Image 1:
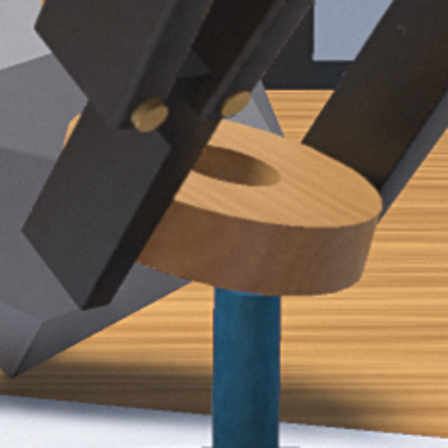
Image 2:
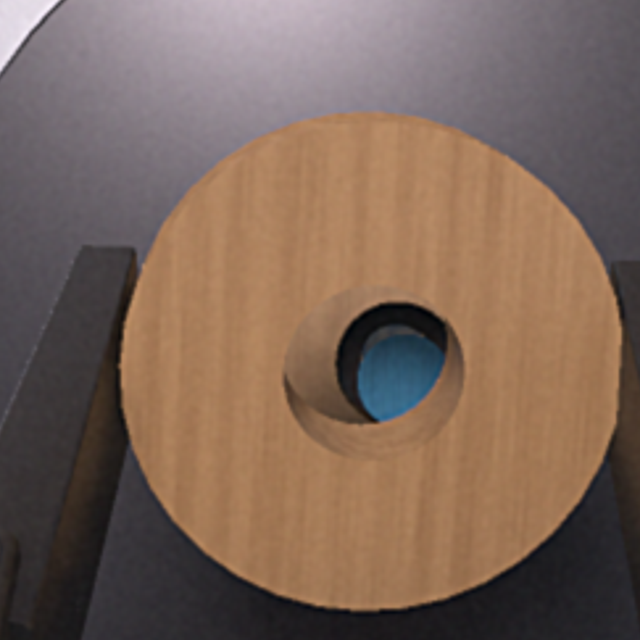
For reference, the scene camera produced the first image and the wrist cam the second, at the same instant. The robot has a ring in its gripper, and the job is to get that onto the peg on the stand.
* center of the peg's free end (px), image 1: x=247, y=287
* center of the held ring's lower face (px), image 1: x=207, y=232
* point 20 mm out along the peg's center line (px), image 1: x=249, y=153
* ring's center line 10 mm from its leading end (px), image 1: x=223, y=168
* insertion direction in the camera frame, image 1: [0.00, 0.98, 0.22]
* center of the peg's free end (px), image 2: x=405, y=381
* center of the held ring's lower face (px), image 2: x=364, y=344
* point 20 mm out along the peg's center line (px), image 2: x=410, y=394
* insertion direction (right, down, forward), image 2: [0.05, 0.05, 1.00]
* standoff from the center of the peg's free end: 0.0082 m
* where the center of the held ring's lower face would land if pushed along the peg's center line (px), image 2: x=364, y=341
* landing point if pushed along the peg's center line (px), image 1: x=206, y=287

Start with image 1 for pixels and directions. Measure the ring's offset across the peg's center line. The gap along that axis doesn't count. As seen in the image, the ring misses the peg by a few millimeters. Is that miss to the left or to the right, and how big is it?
To the left, 6.0 mm

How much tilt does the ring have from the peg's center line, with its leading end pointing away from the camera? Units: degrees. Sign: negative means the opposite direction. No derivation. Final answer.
5

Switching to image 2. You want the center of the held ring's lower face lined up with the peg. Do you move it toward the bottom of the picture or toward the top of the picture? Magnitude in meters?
down, 0.0042 m

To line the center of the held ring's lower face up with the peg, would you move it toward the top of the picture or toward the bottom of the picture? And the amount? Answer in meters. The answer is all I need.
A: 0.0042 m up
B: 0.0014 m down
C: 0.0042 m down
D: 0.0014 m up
C
